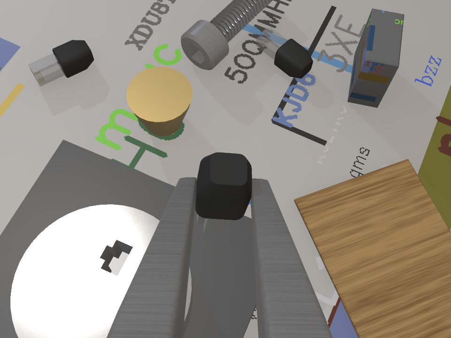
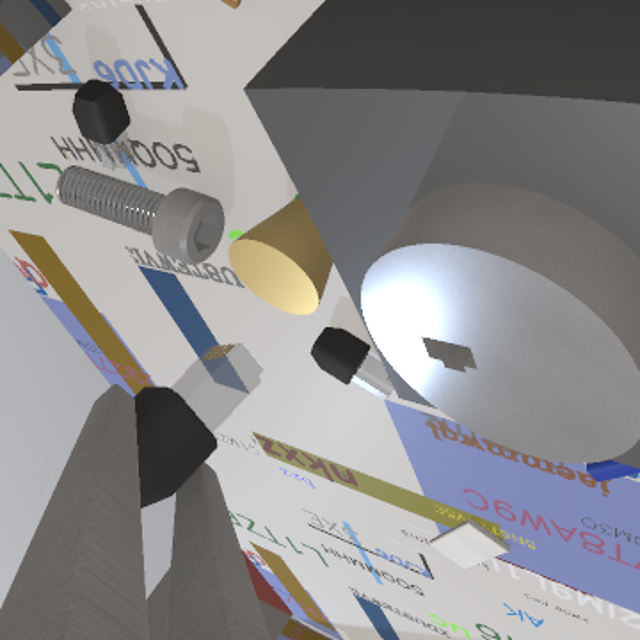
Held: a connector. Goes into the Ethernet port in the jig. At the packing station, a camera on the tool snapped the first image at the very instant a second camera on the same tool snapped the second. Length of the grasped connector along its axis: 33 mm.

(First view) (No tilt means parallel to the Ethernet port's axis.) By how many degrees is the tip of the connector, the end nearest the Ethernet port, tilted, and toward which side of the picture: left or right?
7° to the left

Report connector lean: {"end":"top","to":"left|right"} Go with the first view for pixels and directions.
{"end":"top","to":"right"}

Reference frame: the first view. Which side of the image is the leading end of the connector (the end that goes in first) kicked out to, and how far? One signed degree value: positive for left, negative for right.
7°

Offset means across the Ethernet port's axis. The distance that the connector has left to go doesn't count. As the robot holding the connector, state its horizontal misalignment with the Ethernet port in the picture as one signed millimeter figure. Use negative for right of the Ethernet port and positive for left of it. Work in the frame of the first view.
-35.0 mm

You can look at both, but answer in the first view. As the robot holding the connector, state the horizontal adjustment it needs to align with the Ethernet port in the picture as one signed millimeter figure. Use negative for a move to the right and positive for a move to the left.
+35.0 mm

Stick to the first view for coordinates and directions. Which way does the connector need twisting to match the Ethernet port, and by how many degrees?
Clockwise, 23°

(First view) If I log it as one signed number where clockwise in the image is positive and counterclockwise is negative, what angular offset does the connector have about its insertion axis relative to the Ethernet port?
-23°
